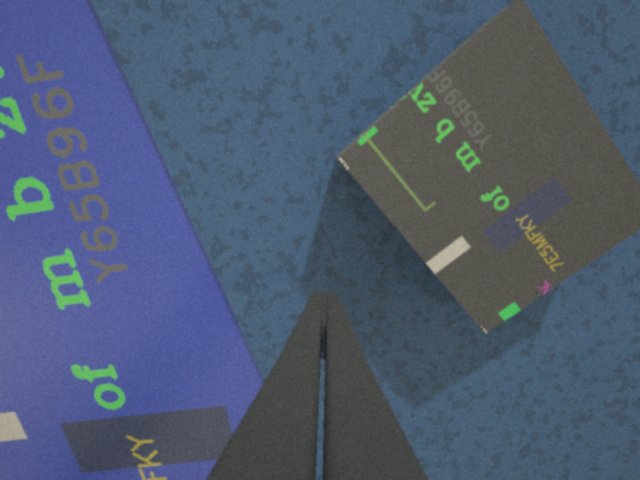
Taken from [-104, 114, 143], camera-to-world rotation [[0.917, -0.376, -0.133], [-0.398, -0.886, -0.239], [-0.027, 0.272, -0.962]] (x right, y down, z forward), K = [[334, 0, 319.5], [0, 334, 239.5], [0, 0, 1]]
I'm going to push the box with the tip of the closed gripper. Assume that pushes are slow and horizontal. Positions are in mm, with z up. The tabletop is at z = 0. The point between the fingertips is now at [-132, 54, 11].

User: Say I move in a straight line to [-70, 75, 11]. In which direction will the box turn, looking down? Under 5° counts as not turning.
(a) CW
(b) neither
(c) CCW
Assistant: b

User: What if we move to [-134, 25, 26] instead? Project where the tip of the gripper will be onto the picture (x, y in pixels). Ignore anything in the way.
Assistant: [346, 382]
